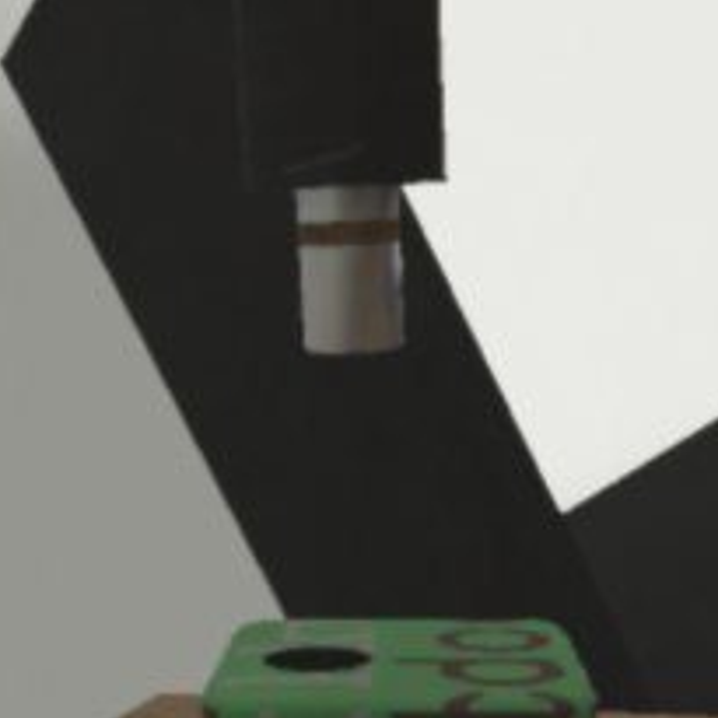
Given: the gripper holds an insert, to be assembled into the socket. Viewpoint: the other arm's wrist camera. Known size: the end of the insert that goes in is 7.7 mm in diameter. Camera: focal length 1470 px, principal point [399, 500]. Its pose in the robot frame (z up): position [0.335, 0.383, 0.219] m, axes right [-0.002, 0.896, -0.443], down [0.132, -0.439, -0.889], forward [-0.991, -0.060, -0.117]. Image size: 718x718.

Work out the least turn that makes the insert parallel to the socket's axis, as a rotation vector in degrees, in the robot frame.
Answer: [-3, -4, 2]
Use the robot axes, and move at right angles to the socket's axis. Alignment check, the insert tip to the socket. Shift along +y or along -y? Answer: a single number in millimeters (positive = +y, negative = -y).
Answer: -2.7
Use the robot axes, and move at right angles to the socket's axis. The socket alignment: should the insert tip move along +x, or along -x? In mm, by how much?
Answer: +x, 1.9 mm
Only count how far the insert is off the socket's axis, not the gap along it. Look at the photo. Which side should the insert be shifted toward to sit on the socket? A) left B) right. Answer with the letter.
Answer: A
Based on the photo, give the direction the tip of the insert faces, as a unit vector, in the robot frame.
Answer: [-0.07, -0.40, -0.91]
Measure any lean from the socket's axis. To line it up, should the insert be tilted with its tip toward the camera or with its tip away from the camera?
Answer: Tilt it 4° with its tip toward the camera.
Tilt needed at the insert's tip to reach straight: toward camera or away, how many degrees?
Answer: Toward, 4°
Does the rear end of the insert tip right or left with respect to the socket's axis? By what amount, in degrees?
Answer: left, 3°
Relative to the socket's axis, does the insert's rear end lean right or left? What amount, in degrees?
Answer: left, 3°
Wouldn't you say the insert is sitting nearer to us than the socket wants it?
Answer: No
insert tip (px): [354, 347]
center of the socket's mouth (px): [317, 658]
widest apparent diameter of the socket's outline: 111 px
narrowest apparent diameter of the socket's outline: 26 px
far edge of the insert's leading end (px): [353, 343]
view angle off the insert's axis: 84°
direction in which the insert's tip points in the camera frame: [0.05, 0.98, 0.20]
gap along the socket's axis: 24.5 mm
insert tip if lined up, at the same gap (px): [315, 348]
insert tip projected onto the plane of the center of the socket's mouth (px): [356, 653]
